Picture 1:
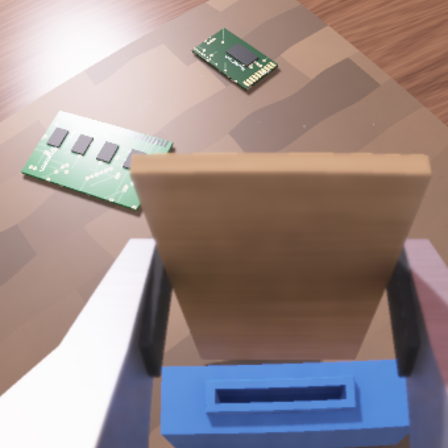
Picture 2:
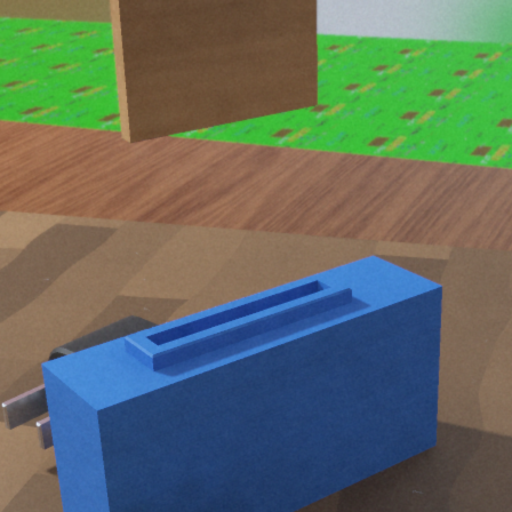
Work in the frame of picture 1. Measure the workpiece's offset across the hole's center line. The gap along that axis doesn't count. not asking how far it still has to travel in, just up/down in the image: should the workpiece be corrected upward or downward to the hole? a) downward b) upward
a
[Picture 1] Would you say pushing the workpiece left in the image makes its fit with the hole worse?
Yes
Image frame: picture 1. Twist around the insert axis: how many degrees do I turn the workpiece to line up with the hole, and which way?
2°, counterclockwise
